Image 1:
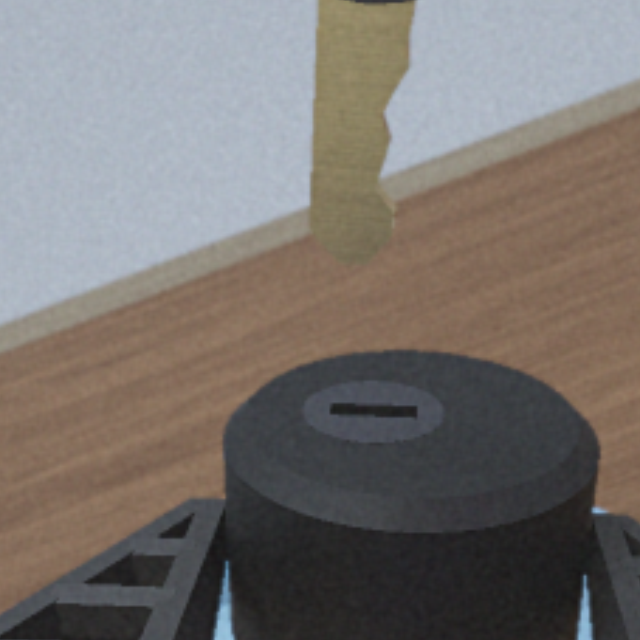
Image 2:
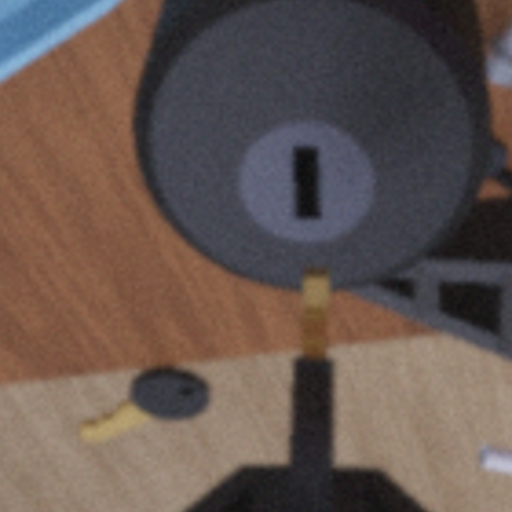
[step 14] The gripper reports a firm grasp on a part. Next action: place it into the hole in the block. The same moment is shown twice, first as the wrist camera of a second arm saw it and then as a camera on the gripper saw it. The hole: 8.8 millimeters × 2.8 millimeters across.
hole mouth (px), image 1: [373, 410]
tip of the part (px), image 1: [353, 259]
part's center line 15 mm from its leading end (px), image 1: [363, 96]
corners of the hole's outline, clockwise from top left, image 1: [331, 403], [417, 406], [417, 418], [329, 415]
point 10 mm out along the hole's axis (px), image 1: [375, 317]
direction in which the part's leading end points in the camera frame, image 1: [-0.07, 0.86, 0.50]
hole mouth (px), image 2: [306, 183]
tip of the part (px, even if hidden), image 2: [316, 283]
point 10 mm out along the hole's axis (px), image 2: [302, 231]
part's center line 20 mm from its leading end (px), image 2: [313, 396]
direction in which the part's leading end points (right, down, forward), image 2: [0.02, -0.57, 0.82]
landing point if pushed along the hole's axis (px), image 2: [322, 201]
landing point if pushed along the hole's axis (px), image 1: [351, 417]
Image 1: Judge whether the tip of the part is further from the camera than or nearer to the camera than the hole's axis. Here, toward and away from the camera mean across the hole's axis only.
nearer
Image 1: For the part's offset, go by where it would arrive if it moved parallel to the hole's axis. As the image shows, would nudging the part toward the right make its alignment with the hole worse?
No
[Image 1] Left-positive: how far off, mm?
2.2 mm
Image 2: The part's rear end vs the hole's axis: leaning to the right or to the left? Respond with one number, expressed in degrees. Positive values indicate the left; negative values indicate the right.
-1
